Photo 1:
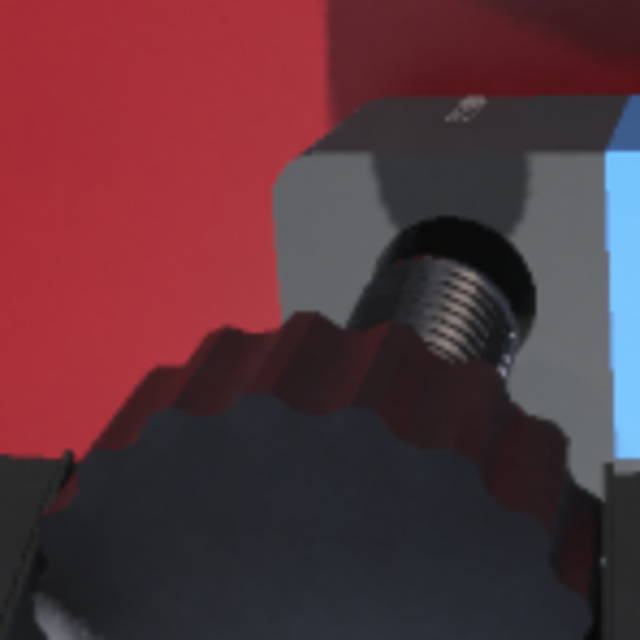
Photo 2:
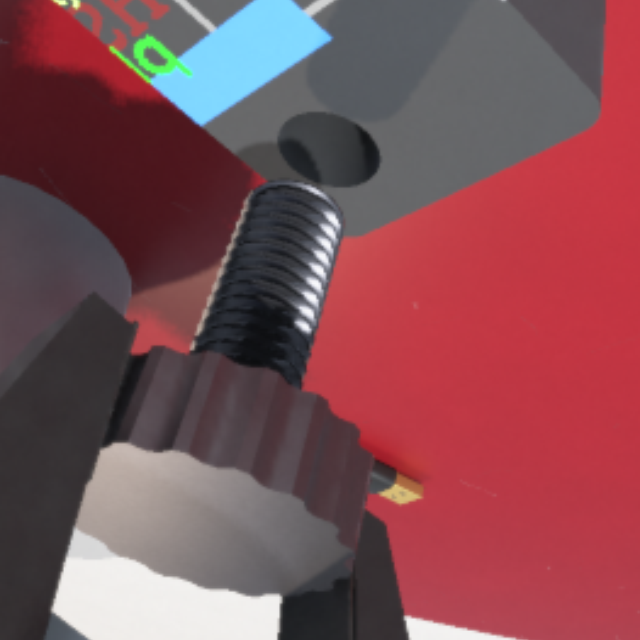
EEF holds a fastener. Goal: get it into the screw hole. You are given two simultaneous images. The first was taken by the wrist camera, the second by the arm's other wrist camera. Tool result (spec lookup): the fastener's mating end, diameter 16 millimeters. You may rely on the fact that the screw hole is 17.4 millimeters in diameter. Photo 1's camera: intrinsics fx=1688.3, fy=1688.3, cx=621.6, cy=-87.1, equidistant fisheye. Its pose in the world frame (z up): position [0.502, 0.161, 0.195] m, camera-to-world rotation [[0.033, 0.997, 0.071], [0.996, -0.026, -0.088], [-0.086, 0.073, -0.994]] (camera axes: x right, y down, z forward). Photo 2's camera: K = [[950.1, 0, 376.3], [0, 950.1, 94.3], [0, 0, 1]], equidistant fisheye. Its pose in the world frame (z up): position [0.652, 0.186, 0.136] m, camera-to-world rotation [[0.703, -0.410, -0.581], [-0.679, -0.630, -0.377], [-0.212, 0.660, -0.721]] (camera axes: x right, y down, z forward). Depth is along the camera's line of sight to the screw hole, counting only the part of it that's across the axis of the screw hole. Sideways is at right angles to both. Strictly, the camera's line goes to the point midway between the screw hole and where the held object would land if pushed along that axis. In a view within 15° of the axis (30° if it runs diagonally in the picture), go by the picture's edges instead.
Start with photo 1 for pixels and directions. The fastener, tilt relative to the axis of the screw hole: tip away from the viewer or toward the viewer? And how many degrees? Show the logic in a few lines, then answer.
If it were straight, the fastener would be seen about 22° from end-on
It's seen about 25° from end-on
Its rear end leans 25 - 22 = 3° away from the viewer, so its tip points toward the viewer
Answer: toward, 3 degrees
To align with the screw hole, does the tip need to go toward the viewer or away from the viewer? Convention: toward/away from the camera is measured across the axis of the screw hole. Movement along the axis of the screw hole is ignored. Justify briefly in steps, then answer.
Photo 1: tip at (436, 330), screw hole at (452, 298)
Photo 2: tip at (295, 214), screw hole at (328, 151)
Let g be the gap along the axis, d the offset away from photo 1's camera, and s the offset to the right in photo 1
s ≈ 0.3 mm
In photo 1 it looks 3.5 mm out along the axis: 0.35 g + 0.94 d = 3.5
In photo 2 it looks 10.8 mm out along the axis: 0.74 g - 0.3 d - 0.6 s = 10.8
Solving: g = 14.2 mm, d = -1.6 mm
Answer: away
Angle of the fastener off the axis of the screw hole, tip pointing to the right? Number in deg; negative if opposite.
-4
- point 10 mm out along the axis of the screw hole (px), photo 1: (433, 328)
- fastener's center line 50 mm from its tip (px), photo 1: (319, 618)
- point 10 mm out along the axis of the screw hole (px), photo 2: (312, 195)
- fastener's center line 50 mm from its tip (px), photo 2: (204, 499)
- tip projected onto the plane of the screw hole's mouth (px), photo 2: (319, 149)
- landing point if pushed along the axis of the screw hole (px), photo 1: (462, 287)
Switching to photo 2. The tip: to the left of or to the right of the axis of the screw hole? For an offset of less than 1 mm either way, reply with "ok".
left
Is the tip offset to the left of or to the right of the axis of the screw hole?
left
